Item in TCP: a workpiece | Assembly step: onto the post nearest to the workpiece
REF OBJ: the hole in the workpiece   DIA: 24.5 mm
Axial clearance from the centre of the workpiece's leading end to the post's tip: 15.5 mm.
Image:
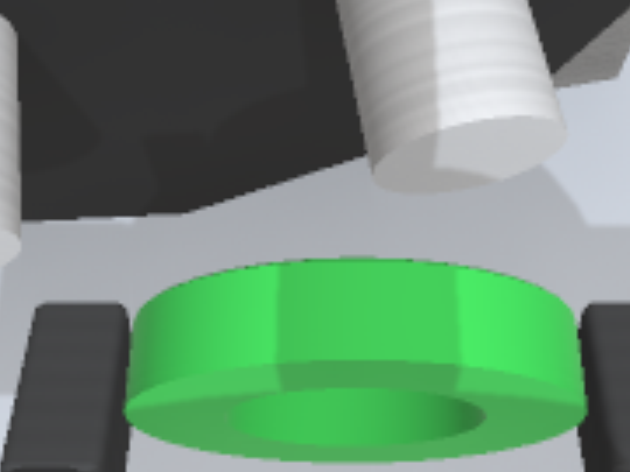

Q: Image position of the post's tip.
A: (470, 157)
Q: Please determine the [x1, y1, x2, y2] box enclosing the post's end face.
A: [372, 116, 568, 193]
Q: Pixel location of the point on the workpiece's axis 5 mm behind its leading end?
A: (354, 383)
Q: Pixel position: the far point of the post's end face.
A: (471, 187)
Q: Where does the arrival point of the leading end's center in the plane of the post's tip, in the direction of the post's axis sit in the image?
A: (326, 176)
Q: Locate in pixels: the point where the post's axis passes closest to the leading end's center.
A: (507, 304)
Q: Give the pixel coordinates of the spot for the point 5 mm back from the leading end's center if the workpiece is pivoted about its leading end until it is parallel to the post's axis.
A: (363, 383)
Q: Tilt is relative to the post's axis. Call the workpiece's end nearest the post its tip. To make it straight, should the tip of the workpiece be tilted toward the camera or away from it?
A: The tip should be tilted 4° toward the camera.
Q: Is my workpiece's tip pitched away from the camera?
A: Yes.
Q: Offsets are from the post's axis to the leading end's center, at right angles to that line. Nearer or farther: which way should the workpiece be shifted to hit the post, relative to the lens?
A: Farther
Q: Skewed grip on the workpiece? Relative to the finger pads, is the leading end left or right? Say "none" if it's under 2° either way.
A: none
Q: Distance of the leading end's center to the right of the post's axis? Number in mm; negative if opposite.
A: -15
